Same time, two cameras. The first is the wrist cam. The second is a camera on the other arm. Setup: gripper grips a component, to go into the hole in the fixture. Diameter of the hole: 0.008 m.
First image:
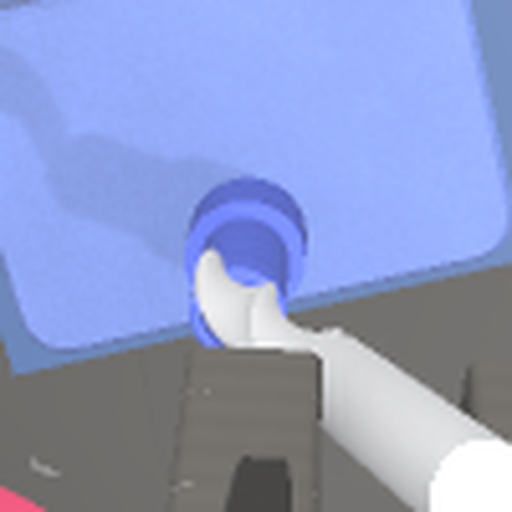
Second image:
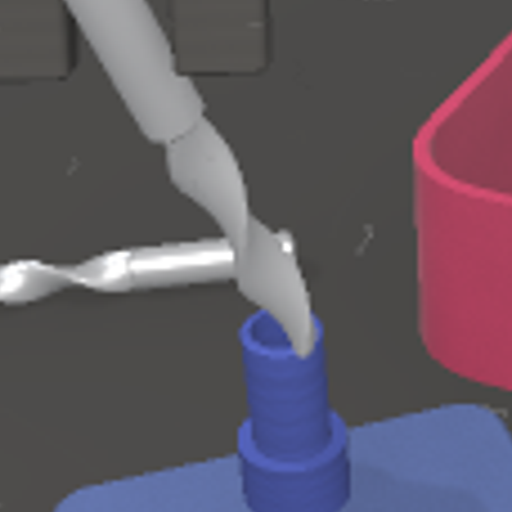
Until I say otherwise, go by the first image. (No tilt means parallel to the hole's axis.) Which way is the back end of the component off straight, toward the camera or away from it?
Toward the camera, by 11°.

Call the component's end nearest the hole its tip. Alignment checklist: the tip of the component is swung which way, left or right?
left

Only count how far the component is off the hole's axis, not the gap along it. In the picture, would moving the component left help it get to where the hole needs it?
No

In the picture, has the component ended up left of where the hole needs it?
Yes

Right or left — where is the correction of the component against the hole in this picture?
Right

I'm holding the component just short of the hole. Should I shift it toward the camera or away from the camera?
I should shift it away from the camera.

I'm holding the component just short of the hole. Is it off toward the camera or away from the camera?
It's off toward the camera.
